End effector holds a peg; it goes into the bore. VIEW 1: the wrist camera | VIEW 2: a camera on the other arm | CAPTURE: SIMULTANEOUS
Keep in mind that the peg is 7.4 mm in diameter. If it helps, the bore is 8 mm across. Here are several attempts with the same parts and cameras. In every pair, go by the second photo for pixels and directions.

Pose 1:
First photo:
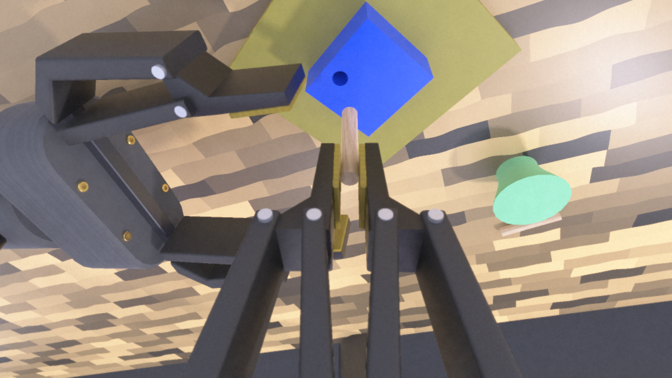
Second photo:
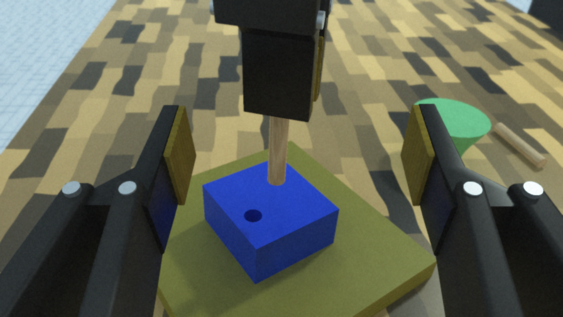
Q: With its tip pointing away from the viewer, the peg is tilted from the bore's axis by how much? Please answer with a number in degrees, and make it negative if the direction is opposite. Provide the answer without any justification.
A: 0
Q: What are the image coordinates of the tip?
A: [276, 179]
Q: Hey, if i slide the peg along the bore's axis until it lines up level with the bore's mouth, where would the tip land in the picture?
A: [274, 212]
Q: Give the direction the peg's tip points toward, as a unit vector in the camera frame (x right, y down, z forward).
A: [-0.05, 0.81, 0.59]

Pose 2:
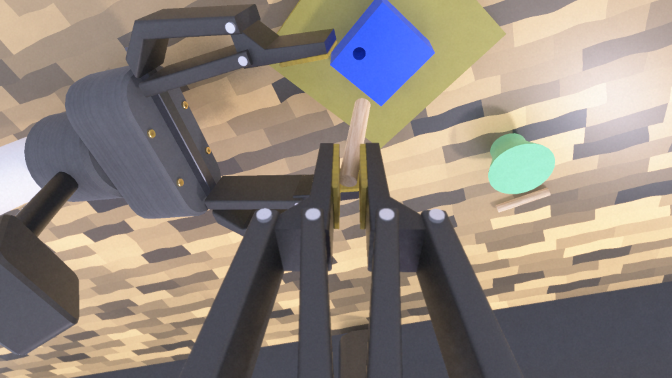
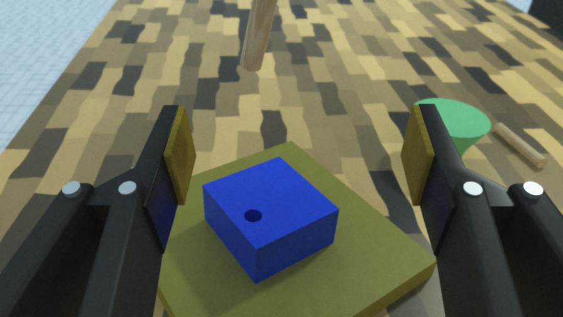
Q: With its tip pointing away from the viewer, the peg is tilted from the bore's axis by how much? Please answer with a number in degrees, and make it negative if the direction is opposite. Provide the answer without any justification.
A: 12
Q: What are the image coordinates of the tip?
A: [250, 64]
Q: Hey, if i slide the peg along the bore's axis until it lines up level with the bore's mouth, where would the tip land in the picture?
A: [249, 214]
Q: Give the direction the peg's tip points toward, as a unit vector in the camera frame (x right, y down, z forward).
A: [-0.23, 0.65, 0.72]

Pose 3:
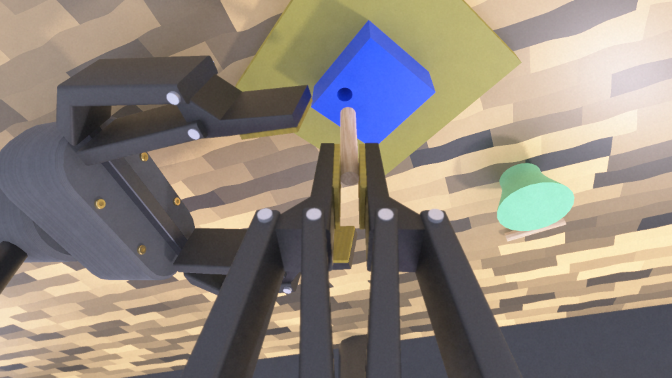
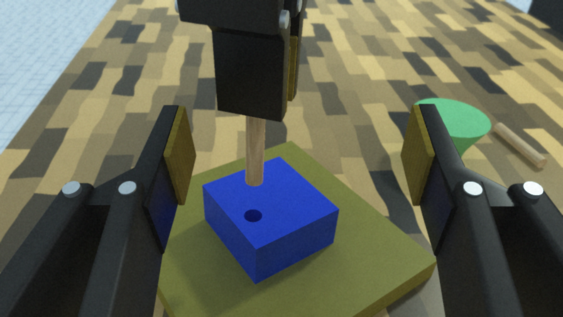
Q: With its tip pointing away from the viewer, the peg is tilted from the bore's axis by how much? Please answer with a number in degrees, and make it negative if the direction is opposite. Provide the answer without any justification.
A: -1
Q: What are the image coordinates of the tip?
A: [254, 180]
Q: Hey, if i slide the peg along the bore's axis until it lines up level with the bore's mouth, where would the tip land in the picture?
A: [253, 213]
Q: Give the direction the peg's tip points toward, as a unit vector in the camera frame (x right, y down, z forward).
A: [-0.06, 0.82, 0.57]

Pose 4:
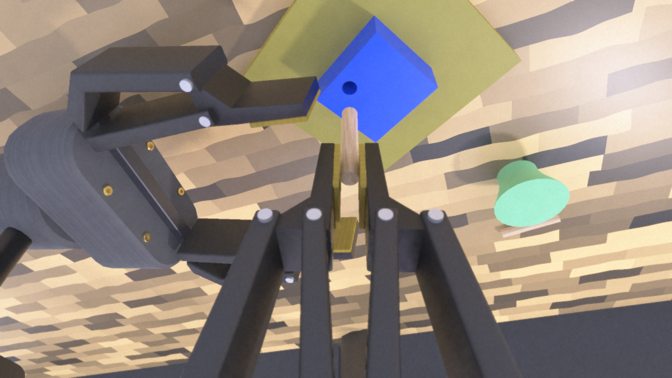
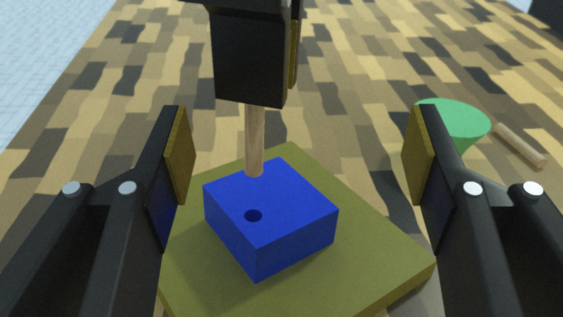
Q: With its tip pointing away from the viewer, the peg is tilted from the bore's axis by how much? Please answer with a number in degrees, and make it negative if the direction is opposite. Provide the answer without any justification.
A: 0
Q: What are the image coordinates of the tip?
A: [253, 171]
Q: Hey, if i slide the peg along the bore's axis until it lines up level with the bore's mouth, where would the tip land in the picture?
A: [253, 215]
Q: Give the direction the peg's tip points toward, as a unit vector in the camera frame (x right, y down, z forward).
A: [-0.05, 0.81, 0.59]
